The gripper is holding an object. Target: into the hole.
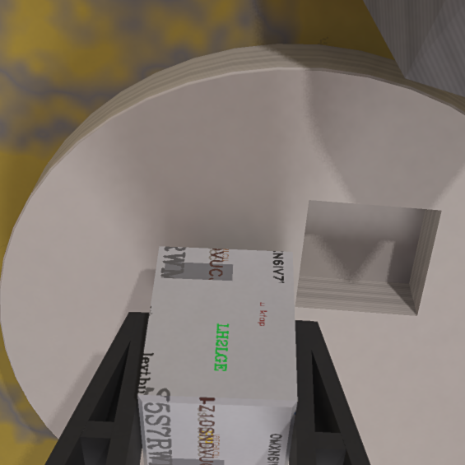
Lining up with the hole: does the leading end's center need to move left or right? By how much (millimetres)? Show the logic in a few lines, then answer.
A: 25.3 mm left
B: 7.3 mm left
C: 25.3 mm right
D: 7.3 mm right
Leading end at (224, 290), hole at (365, 260)
Gap along the axis ≈ 5.4 mm
Pushed straight in, it lands at (226, 273)
Its miss has a component of 139.5 px left
Scale that way ≈ 5.52 px/mm
Offset = 139.5 / 5.52 = 25.3 mm
Answer: C
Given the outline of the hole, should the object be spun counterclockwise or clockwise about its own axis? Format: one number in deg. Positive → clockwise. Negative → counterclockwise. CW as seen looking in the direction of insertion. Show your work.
Across its leading end, its midline runs from (165, 288) to (283, 293)
Matched to the hole, that would run from (165, 287) to (283, 294)
So it's rolled about 2° counterclockwise
Answer: 2
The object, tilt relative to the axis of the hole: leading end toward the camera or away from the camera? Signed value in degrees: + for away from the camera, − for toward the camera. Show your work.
If it were straight, the object would be seen about 36° from end-on
It's seen about 48° from end-on
Its rear end leans 48 - 36 = 12° away from the camera, so its leading end points toward the camera
Answer: -12
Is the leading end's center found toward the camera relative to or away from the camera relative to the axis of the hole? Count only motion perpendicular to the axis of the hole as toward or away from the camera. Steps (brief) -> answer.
Leading end at (224, 290), hole at (365, 260)
Gap along the axis ≈ 5.4 mm
Pushed straight in, it lands at (226, 273)
Its miss has a component of 6.9 px away from the camera
Scale that way ≈ 4.55 px/mm
Offset = 6.9 / 4.55 = 1.5 mm
Answer: Away
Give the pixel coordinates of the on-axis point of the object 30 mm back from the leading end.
(216, 441)
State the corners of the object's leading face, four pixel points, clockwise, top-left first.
(163, 246), (288, 251), (279, 330), (167, 326)
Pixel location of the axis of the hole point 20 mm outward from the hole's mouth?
(378, 331)
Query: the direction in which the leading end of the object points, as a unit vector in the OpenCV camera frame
[0.01, -0.68, 0.74]
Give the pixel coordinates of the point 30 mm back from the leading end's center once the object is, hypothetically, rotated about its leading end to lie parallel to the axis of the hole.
(214, 414)
